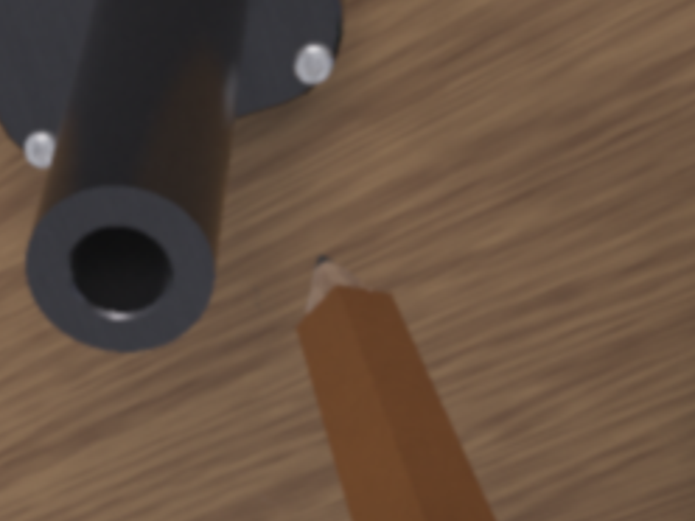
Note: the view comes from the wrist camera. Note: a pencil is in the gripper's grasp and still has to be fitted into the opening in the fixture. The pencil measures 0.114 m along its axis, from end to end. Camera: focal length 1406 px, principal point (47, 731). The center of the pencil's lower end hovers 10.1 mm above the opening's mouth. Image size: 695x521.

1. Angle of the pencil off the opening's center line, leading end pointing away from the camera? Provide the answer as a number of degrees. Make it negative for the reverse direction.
16

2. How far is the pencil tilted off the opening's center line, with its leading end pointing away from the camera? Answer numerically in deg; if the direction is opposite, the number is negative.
16

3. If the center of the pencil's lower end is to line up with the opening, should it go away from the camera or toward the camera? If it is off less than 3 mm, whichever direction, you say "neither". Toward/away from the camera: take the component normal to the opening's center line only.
Away

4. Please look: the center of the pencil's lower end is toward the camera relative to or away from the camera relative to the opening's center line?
Toward

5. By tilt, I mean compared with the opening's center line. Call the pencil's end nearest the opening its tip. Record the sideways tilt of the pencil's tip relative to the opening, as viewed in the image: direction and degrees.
Left, 6°

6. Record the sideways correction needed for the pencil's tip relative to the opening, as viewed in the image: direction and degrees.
Right, 6°
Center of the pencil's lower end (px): (322, 259)
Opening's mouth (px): (119, 273)
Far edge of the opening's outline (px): (116, 315)
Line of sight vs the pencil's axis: 20 degrees
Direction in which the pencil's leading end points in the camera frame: [0.04, -0.60, 0.80]
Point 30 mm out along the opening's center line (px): (86, 441)
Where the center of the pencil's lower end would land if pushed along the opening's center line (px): (324, 206)
